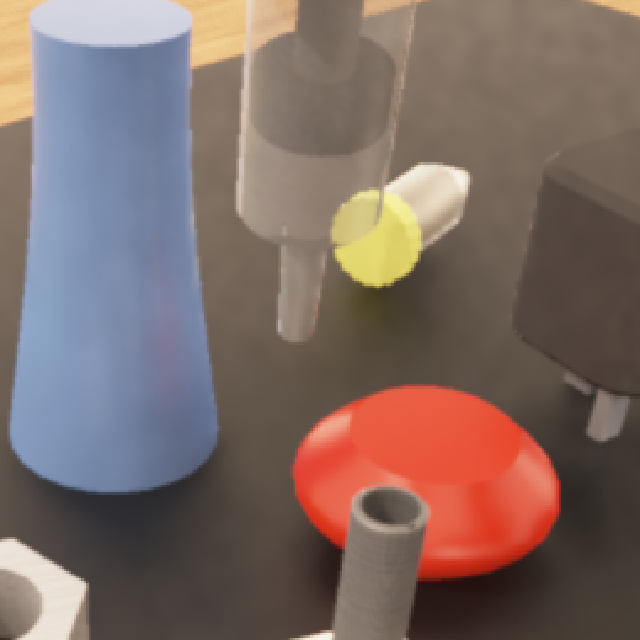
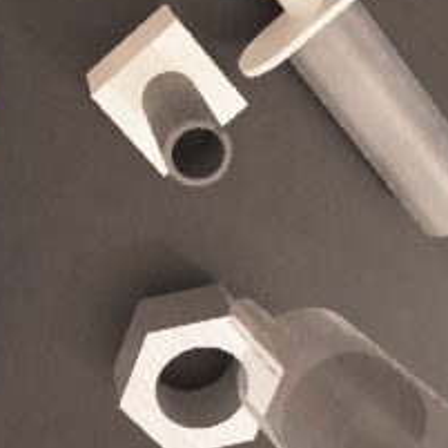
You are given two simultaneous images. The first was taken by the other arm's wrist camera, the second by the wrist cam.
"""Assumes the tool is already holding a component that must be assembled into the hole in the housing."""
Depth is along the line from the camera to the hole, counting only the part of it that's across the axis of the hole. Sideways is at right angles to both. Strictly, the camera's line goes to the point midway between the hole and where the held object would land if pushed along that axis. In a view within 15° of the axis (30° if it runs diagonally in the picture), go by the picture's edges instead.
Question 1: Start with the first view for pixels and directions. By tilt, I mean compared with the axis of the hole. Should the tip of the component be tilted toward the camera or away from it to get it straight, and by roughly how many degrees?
Toward the camera, 11.2°
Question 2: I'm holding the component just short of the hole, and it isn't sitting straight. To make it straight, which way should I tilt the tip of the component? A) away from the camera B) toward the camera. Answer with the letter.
B
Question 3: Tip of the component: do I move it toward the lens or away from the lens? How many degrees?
Toward the lens, 11.2°
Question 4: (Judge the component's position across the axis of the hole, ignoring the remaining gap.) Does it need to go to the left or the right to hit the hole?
right
